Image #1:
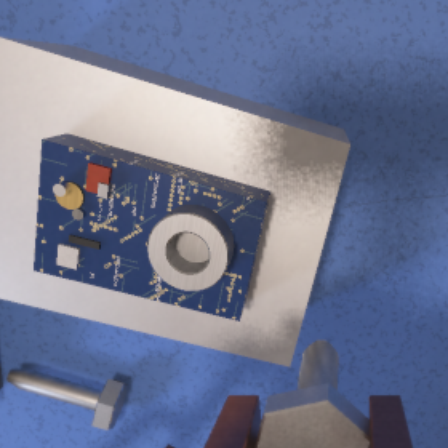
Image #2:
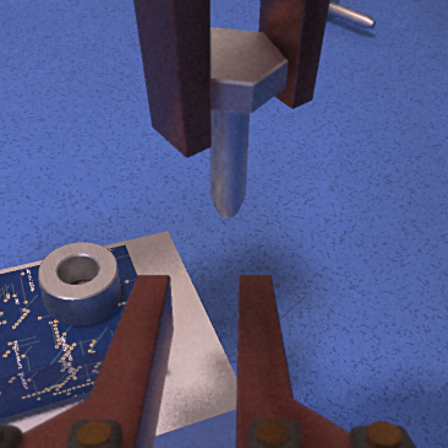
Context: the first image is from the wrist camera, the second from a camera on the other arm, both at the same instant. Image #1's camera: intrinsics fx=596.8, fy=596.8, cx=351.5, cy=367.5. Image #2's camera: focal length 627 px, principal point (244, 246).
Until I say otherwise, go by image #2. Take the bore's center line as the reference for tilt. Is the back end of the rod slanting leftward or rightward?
It slants leftward.
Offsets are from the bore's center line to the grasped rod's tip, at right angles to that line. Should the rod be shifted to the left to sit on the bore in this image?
Yes
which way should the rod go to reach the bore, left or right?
left
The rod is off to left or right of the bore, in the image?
Right
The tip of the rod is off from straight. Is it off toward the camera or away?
away
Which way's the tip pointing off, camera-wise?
Away from the camera.
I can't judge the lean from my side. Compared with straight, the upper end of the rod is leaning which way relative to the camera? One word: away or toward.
toward
